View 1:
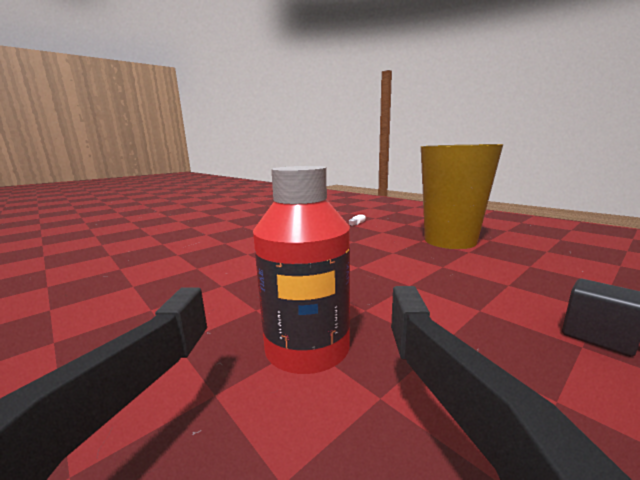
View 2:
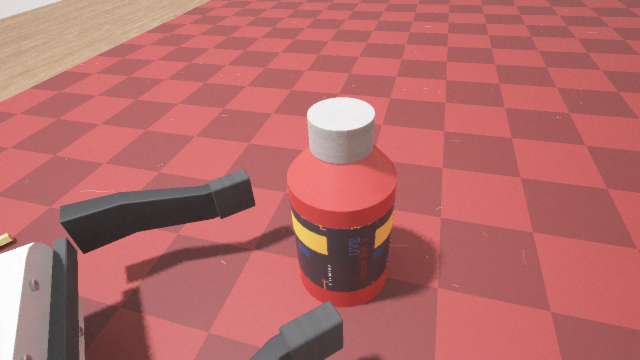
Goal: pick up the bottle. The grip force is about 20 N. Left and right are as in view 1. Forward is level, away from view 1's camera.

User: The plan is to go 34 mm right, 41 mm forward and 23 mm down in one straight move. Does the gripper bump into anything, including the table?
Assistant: Yes.
